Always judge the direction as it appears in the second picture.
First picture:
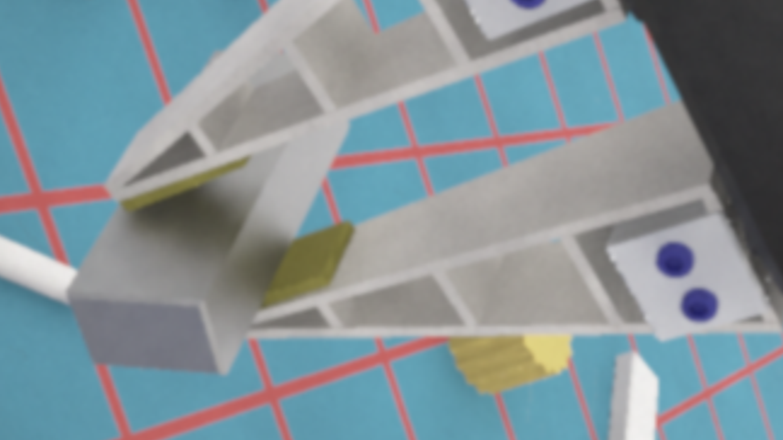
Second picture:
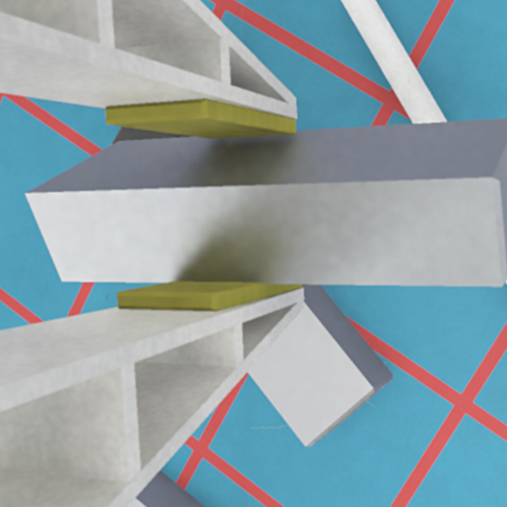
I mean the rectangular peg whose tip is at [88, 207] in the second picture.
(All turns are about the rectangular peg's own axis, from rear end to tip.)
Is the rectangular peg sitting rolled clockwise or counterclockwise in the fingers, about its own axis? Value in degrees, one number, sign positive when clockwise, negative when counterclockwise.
-23
